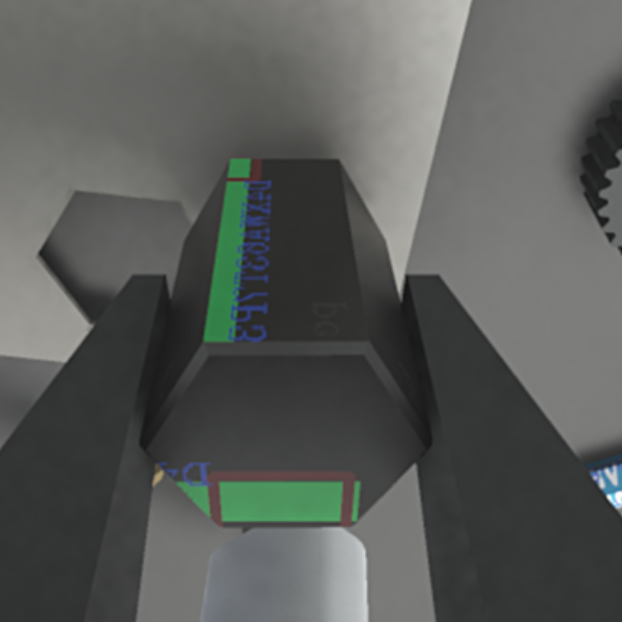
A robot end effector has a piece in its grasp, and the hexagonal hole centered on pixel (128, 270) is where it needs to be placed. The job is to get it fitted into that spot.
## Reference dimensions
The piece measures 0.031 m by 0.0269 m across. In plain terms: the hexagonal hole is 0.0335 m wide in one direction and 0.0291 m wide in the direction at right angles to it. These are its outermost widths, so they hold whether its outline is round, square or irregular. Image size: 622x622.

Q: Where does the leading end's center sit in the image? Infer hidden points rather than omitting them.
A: [284, 237]
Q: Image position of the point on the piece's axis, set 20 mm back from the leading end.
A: [285, 313]
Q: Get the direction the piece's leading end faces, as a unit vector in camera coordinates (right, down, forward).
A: [0.00, -0.56, 0.83]
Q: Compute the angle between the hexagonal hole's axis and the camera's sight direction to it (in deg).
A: 39
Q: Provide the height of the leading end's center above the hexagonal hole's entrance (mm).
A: 7.5
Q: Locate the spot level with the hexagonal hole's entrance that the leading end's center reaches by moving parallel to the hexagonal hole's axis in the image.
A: [287, 212]
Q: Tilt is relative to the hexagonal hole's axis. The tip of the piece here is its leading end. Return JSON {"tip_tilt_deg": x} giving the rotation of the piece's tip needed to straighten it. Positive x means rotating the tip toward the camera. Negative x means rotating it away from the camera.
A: {"tip_tilt_deg": 5}
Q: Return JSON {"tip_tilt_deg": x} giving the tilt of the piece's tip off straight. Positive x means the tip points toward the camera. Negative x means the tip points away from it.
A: {"tip_tilt_deg": -5}
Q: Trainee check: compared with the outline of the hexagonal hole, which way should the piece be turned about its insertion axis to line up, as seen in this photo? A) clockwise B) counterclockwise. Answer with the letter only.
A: A
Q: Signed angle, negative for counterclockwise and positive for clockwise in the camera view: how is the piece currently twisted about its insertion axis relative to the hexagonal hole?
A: -5°
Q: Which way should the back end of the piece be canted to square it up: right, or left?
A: It should be canted left.
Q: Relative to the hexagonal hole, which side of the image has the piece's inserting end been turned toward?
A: Left
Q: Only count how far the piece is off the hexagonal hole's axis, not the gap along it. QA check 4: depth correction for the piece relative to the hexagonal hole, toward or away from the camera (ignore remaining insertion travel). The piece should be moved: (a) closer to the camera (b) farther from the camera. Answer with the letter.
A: b
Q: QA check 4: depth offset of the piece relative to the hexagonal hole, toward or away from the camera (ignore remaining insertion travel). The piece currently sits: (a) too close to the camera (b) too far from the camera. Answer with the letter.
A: a
